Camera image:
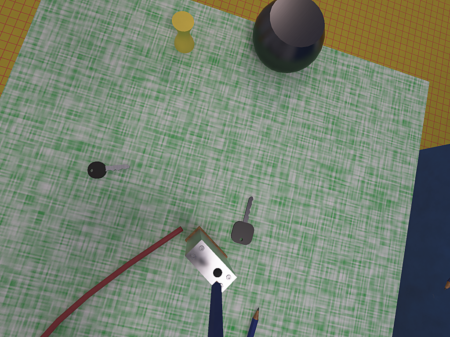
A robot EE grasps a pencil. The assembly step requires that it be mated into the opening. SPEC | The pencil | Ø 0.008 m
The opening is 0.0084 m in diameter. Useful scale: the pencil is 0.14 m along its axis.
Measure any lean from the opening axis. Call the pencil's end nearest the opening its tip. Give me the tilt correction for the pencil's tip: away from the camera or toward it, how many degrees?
Toward the camera, 2°

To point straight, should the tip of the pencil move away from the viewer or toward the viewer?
toward

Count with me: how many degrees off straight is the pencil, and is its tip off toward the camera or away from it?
2 degrees, away from the camera.

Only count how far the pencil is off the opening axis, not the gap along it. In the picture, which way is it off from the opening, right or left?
left

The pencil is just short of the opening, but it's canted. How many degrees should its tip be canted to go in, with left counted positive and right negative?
+6°

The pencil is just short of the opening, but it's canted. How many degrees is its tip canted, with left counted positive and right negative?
-6°
